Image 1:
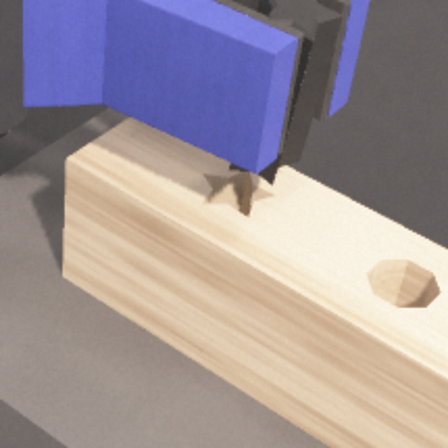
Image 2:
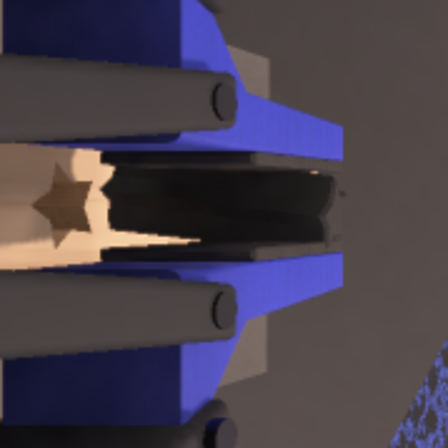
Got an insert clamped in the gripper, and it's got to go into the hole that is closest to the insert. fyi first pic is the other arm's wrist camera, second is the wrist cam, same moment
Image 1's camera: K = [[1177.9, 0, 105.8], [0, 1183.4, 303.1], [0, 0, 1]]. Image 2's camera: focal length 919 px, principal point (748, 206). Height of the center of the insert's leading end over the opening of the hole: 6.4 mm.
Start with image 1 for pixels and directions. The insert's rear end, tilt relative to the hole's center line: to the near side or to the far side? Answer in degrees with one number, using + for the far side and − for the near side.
-10
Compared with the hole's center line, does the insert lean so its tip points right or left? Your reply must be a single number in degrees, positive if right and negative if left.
-3
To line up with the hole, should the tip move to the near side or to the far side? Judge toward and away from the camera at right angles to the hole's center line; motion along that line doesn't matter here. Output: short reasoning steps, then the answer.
Image 1: tip at (260, 159), hole at (235, 191)
Image 2: tip at (118, 188), hole at (66, 206)
Let g be the gap along the axis, d the offset away from image 1's camera, and s the offset to the right in image 1
s ≈ 3.1 mm
In image 1 it looks 5.8 mm out along the axis: 0.79 g + 0.61 d - 0.01 s = 5.8
In image 2 it looks 6.4 mm out along the axis: 0.8 g - 0.29 d + 0.52 s = 6.4
Solving: g = 6.4 mm, d = 1.2 mm
Answer: near side
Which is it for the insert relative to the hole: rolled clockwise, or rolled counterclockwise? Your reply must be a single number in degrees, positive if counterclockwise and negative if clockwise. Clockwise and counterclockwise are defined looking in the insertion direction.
+1
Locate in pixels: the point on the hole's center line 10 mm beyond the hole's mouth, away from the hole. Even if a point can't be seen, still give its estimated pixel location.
(243, 142)
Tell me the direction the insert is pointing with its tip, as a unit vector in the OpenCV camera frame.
[-0.07, 0.58, 0.81]
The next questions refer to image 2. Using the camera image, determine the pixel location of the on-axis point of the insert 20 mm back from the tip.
(257, 206)
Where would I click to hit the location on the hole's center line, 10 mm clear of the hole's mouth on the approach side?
(132, 206)
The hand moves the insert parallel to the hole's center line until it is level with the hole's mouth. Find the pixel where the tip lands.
(76, 188)
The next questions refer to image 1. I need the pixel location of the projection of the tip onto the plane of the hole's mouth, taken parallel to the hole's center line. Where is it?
(254, 189)
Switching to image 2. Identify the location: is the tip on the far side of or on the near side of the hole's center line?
far side
